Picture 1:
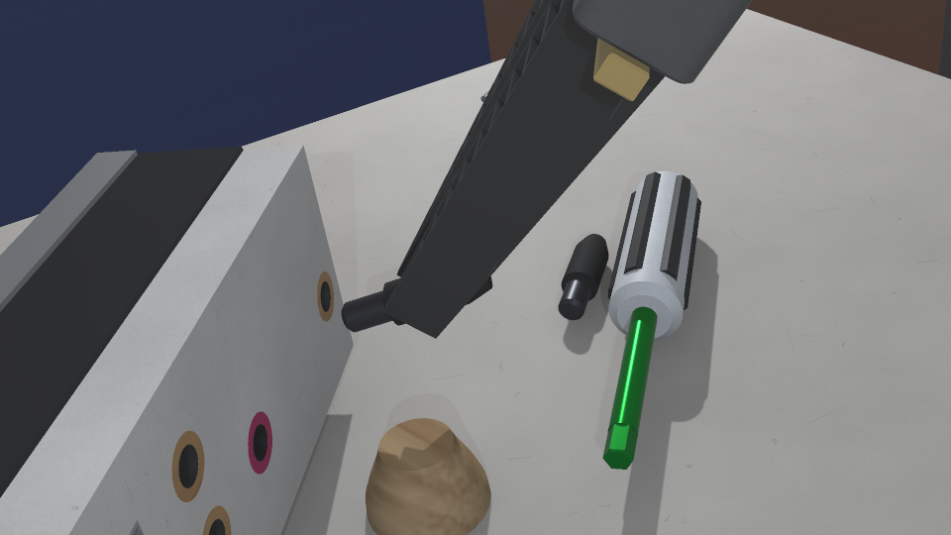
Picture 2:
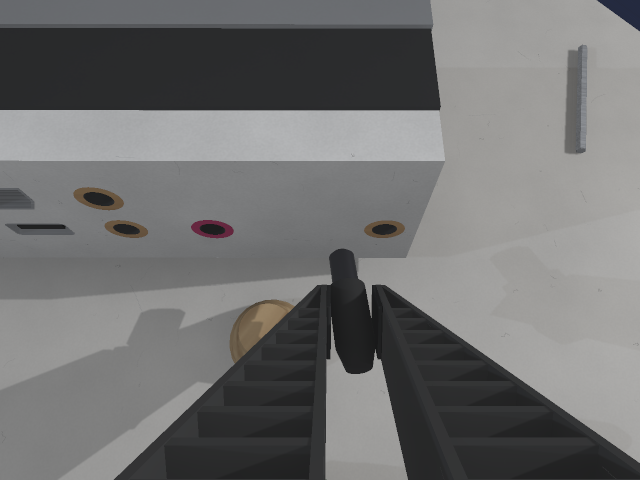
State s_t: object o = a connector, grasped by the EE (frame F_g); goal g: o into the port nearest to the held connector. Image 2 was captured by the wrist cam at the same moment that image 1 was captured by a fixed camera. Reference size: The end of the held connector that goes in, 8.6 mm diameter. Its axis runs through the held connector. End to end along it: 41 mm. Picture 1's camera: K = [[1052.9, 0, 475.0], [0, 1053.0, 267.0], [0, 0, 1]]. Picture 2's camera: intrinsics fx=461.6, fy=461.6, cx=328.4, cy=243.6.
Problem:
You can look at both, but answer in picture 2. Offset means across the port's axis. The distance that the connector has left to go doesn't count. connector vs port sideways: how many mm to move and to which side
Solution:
15 mm, right
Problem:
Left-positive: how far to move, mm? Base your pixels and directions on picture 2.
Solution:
-15 mm
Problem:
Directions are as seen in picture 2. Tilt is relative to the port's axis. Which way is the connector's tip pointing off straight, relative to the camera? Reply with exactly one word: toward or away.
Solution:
away
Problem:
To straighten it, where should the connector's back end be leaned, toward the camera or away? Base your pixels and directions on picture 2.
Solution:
It should be leaned away from the camera.
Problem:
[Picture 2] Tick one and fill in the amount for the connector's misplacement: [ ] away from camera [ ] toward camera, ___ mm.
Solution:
Toward camera, 4 mm
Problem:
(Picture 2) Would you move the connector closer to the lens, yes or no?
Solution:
No
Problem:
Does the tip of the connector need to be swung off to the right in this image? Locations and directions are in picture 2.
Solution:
Yes.
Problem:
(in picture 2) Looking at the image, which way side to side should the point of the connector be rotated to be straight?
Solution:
Right
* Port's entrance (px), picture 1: (325, 296)
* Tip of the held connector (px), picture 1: (346, 318)
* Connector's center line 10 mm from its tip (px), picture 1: (379, 308)
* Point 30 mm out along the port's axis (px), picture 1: (426, 293)
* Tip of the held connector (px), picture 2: (340, 253)
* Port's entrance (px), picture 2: (384, 229)
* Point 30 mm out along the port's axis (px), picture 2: (388, 310)
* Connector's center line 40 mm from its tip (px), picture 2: (358, 364)
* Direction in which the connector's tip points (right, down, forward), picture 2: [-0.11, -0.79, 0.61]
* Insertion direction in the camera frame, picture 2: [0.00, -0.91, 0.41]
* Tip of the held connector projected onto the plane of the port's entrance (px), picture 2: (340, 225)
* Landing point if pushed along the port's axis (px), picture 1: (308, 319)
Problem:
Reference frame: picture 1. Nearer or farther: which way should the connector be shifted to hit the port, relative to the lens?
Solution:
Farther
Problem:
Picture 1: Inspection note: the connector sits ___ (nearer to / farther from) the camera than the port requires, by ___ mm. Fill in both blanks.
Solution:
Nearer to, 15 mm
